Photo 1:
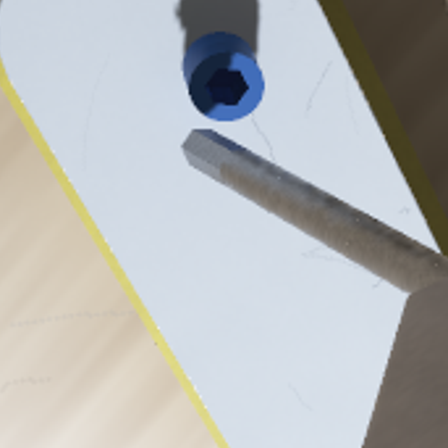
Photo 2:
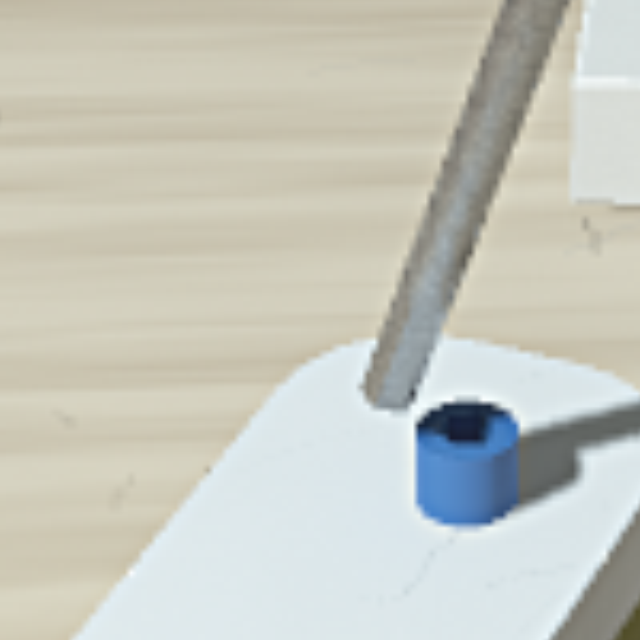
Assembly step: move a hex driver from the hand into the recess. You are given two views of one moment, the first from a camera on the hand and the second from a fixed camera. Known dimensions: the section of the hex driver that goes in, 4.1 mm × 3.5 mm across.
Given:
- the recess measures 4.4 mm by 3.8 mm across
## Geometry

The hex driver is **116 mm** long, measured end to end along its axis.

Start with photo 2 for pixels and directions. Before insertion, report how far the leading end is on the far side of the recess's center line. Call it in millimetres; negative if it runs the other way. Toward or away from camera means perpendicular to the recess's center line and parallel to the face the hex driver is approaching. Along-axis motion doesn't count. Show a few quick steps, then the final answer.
Photo 2: leading end at (386, 397), recess at (466, 429)
Photo 1: leading end at (199, 146), recess at (226, 87)
Let g be the gap along the axis, d the offset away from photo 2's camera, and s the offset to the right in photo 2
s ≈ -5.7 mm
In photo 2 it looks 2.4 mm out along the axis: 0.82 g + 0.57 d + 0.01 s = 2.4
In photo 1 it looks 4.7 mm out along the axis: 0.38 g - 0.79 d - 0.48 s = 4.7
Solving: g = 3.5 mm, d = -0.8 mm
Answer: -0.8
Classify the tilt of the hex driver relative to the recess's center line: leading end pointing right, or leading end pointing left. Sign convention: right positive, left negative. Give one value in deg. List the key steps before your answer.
Leading end at (386, 397)
30 mm back along its center line: (513, 61)
If it were straight, that would be at (380, 18)
The difference has a component of 132.8 px right
At about 15.33 px/mm, that's 132.8 / 15.33 = 8.7 mm
Its rear end leans asin(8.7 / 30) = 17° that way, so its leading end points left
Answer: -17
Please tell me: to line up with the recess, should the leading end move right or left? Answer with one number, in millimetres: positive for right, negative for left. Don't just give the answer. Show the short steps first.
Leading end at (386, 397), recess at (466, 429)
Gap along the axis ≈ 3.5 mm
Pushed straight in, it lands at (387, 437)
Its miss has a component of 79.9 px left
Scale that way ≈ 14.05 px/mm
Offset = 79.9 / 14.05 = 5.7 mm
Answer: 5.7
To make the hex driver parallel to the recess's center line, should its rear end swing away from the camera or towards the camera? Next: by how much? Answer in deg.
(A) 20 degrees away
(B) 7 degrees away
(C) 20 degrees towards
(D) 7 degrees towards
B
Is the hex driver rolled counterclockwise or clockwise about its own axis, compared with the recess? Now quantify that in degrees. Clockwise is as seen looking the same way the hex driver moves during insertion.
Clockwise, 3 degrees
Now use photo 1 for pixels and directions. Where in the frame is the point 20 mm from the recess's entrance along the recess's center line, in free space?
(255, 166)
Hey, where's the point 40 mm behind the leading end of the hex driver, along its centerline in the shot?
(388, 254)
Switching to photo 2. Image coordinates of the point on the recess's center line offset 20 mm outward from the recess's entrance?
(466, 187)
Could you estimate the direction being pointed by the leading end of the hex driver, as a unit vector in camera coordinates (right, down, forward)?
[-0.23, 0.65, 0.72]
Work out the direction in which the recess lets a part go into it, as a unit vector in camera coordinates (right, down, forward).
[0.06, 0.76, 0.64]
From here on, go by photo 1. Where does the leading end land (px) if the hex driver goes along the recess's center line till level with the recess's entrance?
(195, 133)
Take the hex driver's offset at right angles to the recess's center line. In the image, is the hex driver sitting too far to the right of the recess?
No
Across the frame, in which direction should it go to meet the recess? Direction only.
right
